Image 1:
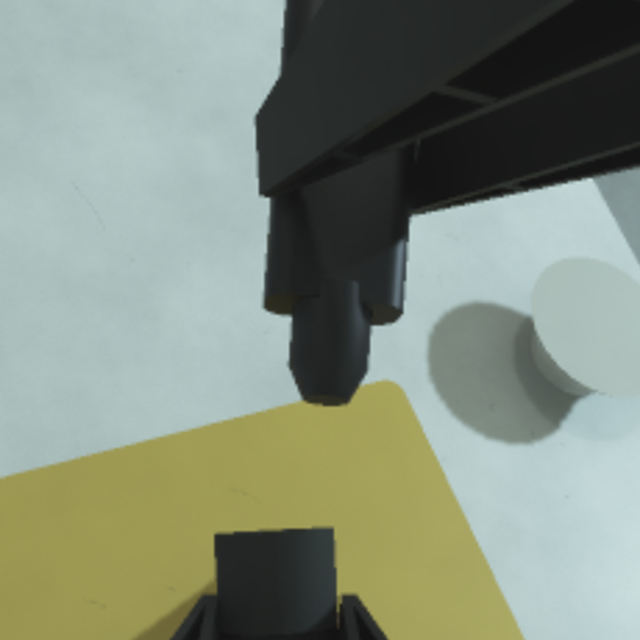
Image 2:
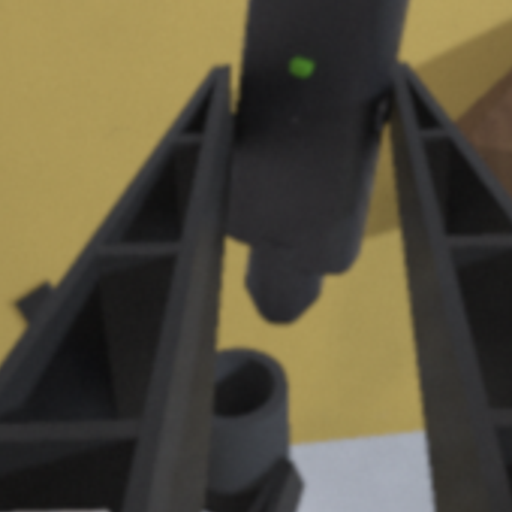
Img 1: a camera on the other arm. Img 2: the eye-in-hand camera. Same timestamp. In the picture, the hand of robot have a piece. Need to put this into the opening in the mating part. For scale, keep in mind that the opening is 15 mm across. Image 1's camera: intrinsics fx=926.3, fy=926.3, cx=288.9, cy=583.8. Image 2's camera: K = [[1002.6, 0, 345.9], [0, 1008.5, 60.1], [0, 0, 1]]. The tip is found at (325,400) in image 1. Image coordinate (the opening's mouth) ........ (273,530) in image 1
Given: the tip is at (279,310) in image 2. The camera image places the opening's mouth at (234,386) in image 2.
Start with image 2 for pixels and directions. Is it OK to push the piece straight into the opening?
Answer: Not yet. Swing the piece's rear end 9° to the left, pivoting on its tip. Move the piece 8.6 mm to the left and 4.6 mm further from the camera. Then push it straight in.
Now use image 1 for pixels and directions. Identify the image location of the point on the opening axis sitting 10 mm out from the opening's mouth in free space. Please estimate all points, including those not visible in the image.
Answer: (270,469)
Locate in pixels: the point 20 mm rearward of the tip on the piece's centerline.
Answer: (334,279)
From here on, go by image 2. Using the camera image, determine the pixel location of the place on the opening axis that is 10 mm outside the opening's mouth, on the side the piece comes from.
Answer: (231,343)
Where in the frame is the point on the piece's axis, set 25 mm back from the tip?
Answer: (298,186)
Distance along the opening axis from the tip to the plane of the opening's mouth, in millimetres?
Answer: 20.7 mm
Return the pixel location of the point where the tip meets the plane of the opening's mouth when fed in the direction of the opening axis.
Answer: (282,400)
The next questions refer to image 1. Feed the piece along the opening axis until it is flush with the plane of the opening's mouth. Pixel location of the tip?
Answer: (332,527)
